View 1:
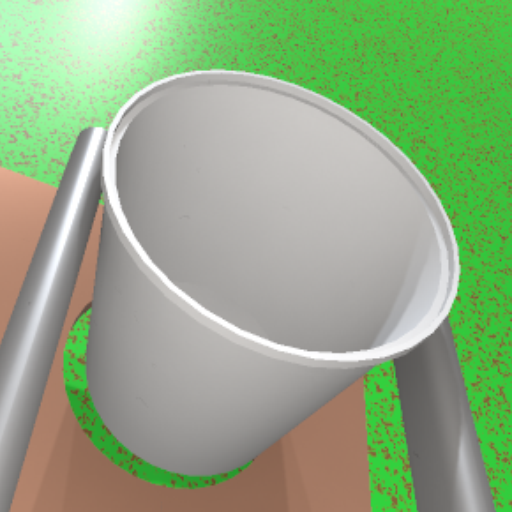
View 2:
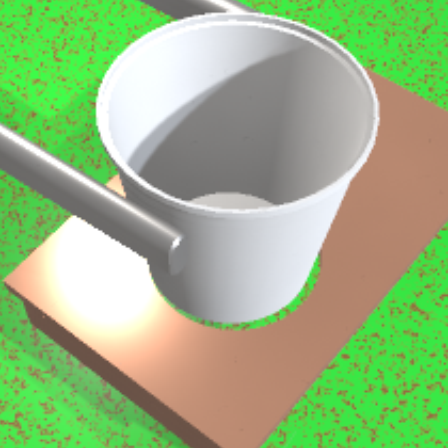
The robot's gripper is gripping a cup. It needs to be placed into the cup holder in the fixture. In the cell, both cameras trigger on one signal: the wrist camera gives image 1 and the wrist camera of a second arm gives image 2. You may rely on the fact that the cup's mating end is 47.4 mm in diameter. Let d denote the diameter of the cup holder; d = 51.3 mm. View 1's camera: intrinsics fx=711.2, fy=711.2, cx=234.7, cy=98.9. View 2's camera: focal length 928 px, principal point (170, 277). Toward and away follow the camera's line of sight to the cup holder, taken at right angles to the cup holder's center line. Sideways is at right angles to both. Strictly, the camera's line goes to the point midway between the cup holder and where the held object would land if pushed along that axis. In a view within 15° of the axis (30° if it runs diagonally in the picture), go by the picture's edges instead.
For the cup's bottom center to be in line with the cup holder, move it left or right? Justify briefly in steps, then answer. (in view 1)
Bottom at (189, 367), cup holder at (174, 371)
Gap along the axis ≈ 2.8 mm
Pushed straight in, it lands at (184, 374)
Its miss has a component of 10.4 px right
Scale that way ≈ 4.41 px/mm
Offset = 10.4 / 4.41 = 2.4 mm
So: left
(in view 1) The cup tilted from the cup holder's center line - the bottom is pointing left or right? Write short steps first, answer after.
Bottom at (189, 367)
50 mm back along its center line: (268, 225)
If it were straight, that would be at (281, 225)
The difference has a component of 11.6 px left
At about 5.36 px/mm, that's 11.6 / 5.36 = 2.2 mm
Its tail end leans asin(2.2 / 50) = 3° that way, so its bottom points right
So: right
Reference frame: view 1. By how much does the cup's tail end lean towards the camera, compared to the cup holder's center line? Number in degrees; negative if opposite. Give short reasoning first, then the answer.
If it were straight, the cup would be seen about 37° from end-on
It's seen about 35° from end-on
Its tail end leans 37 - 35 = 2° closer to the camera, so its bottom points farther from the camera
So: 2
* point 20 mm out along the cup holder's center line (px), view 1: (206, 321)
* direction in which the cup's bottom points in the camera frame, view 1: [-0.33, 0.75, 0.57]
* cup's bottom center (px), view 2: (228, 254)
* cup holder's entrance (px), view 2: (233, 253)
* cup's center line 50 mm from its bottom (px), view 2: (235, 133)
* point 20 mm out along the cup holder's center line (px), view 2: (235, 214)
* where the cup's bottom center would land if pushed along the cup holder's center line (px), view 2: (228, 259)
